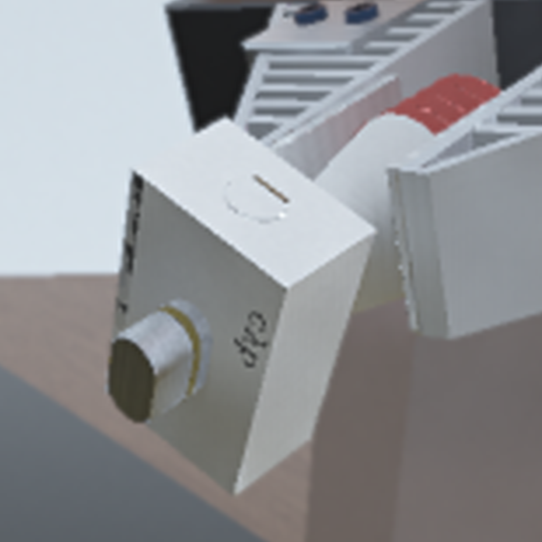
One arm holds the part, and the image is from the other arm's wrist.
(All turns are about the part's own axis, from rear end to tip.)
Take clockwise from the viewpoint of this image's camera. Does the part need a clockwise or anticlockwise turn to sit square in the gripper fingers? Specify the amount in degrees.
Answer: 30 degrees anticlockwise
